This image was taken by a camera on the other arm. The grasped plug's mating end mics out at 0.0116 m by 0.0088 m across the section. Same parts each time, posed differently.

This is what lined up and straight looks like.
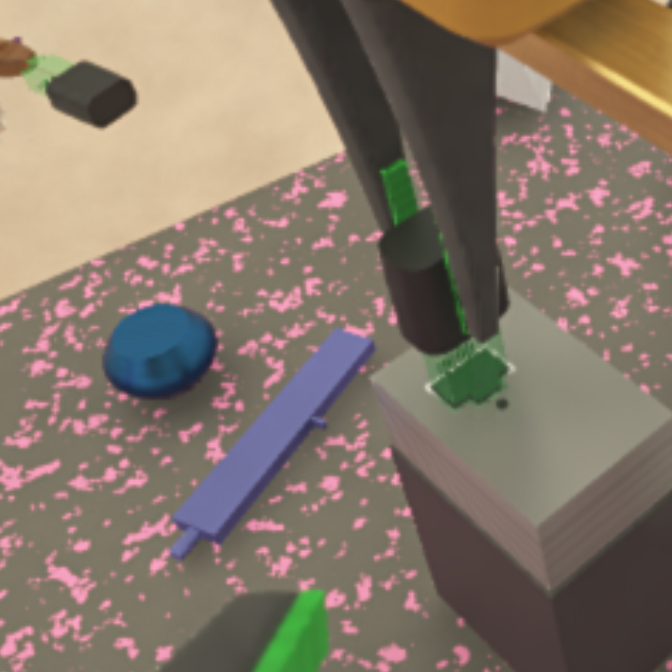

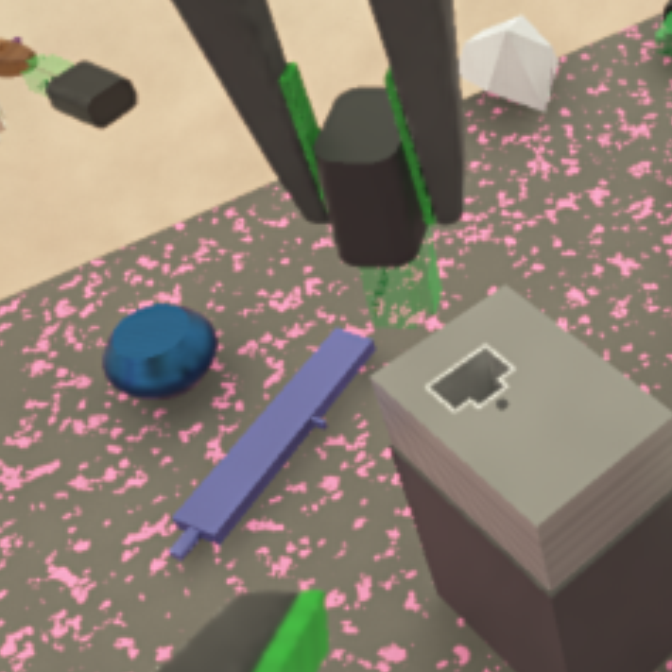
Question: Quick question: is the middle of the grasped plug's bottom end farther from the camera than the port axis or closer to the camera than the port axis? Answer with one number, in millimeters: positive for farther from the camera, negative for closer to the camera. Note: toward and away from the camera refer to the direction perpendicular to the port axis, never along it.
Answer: -4.9
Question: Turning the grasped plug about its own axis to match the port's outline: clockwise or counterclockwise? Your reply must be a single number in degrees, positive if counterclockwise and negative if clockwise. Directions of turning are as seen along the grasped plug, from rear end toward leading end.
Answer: -41
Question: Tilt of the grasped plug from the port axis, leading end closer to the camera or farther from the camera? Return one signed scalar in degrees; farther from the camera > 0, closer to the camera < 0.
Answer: 0
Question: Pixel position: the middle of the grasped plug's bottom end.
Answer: [403, 301]
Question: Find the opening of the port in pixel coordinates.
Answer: [470, 377]

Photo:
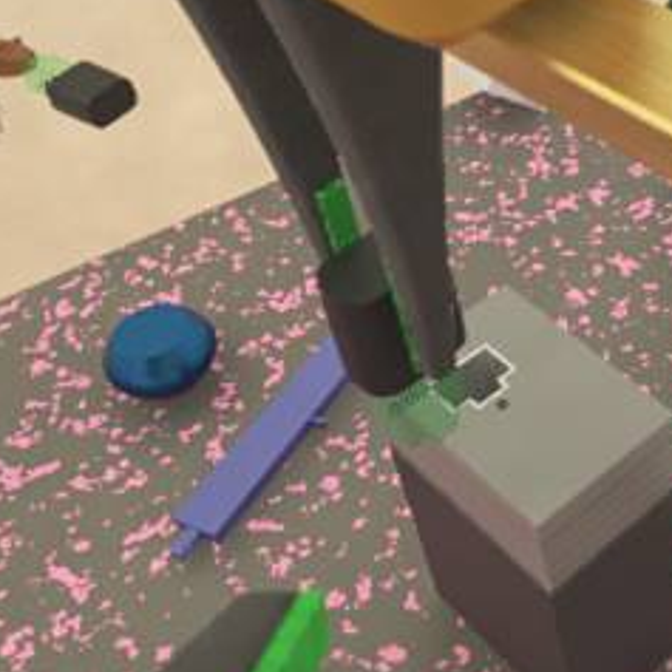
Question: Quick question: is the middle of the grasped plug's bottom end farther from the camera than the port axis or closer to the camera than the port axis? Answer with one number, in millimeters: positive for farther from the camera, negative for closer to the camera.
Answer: -16.4
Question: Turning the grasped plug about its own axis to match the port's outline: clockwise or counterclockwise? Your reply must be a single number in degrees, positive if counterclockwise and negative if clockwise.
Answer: -3
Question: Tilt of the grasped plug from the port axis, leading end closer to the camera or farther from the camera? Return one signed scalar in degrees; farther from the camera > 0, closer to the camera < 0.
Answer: 0
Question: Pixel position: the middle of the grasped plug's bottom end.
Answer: [425, 417]
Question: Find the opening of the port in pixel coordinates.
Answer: [470, 377]
